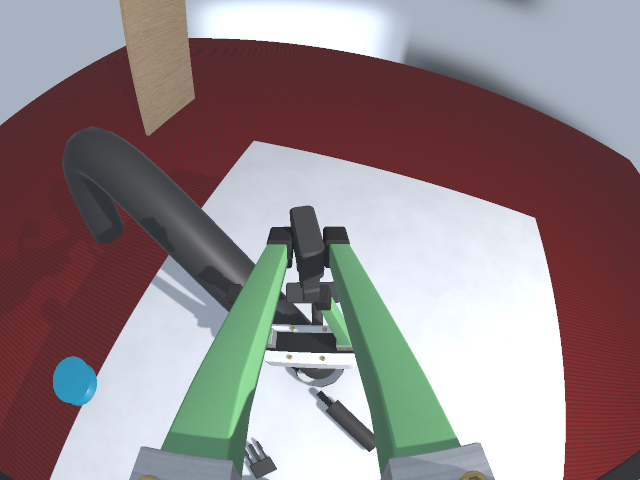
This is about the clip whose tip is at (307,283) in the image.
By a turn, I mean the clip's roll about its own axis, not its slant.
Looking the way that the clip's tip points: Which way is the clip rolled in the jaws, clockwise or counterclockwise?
counterclockwise

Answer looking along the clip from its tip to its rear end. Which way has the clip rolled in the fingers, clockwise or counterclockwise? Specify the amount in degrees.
clockwise, 10 degrees
